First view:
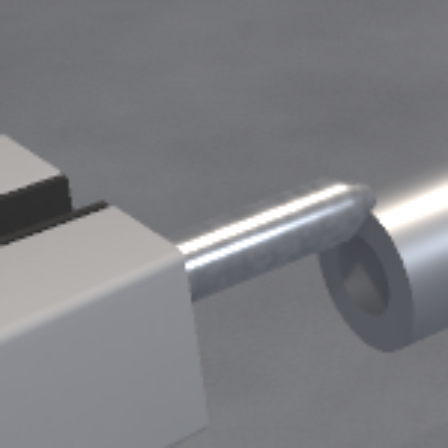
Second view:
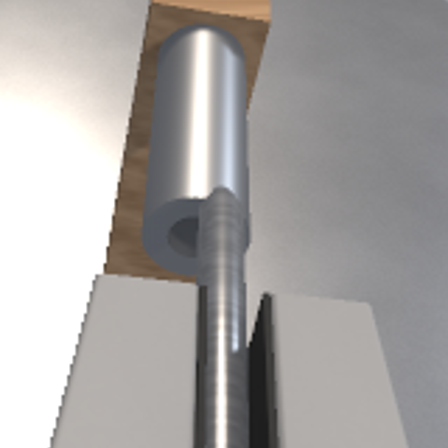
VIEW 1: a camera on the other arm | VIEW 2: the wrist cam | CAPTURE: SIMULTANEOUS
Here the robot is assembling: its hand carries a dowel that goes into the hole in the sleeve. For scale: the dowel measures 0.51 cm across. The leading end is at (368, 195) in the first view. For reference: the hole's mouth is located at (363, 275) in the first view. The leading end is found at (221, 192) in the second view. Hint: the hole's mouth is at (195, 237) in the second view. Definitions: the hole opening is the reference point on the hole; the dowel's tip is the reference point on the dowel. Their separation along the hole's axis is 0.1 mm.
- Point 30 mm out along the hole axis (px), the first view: (16, 419)
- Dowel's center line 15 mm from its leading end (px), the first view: (198, 262)
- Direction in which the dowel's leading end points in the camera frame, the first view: [0.79, -0.33, 0.52]
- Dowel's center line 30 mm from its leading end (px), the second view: (220, 413)
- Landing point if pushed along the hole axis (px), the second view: (221, 191)
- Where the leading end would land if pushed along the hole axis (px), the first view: (369, 195)

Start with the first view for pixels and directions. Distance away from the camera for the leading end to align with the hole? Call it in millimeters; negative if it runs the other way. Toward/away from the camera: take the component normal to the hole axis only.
6

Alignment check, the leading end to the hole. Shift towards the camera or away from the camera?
Away

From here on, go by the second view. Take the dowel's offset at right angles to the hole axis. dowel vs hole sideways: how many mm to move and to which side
3 mm, left

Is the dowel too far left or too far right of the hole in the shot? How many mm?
Right, 3 mm
